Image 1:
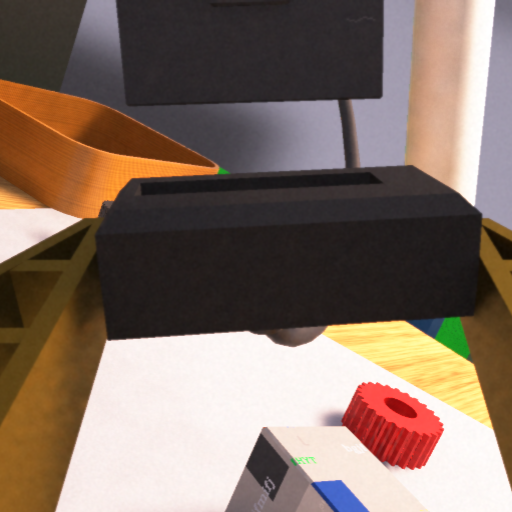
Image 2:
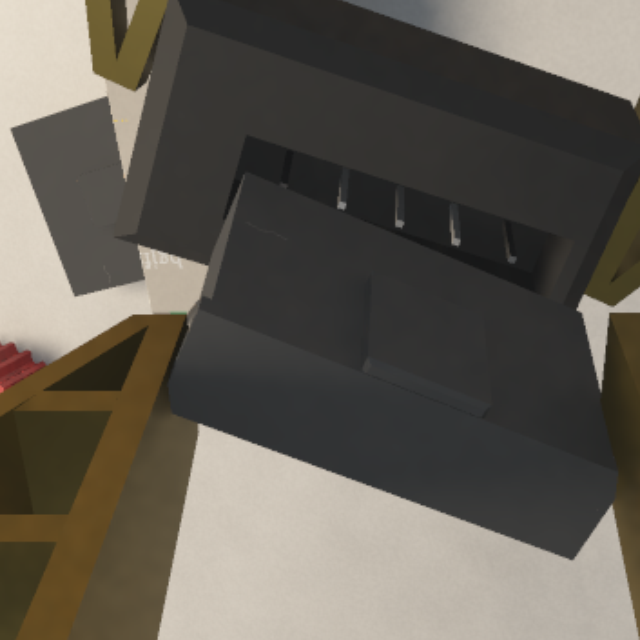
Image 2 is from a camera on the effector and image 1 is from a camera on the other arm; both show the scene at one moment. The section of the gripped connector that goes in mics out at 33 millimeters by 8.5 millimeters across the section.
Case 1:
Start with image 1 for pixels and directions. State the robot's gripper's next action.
Roll the gripped connector 6° counterclockwise, as seen from its back end. Then guide it straight in.

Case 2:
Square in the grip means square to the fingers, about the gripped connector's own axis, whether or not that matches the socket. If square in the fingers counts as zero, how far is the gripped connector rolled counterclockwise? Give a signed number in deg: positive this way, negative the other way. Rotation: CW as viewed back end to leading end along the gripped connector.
-24

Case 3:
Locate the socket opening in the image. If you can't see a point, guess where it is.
[259, 183]

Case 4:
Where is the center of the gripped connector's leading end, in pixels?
[255, 100]

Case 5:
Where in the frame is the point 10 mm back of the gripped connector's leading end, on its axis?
[252, 21]

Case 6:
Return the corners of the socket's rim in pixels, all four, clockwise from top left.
[140, 182], [369, 172], [384, 183], [134, 195]

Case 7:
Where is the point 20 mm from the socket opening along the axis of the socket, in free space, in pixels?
[252, 31]

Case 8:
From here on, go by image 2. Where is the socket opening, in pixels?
[399, 230]

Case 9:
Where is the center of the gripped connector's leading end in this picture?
[399, 281]

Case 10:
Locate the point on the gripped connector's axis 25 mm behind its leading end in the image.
[398, 437]

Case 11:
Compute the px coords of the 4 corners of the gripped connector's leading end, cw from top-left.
[245, 169], [581, 311], [538, 382], [212, 251]

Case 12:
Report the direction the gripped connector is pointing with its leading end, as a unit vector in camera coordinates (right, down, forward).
[0.00, -0.57, 0.82]

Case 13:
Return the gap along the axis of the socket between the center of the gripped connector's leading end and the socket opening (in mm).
11.2 mm

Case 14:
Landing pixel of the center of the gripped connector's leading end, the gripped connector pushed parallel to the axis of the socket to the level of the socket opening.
[399, 230]

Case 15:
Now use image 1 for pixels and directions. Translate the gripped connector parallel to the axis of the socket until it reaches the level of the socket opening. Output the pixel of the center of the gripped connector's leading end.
[258, 183]
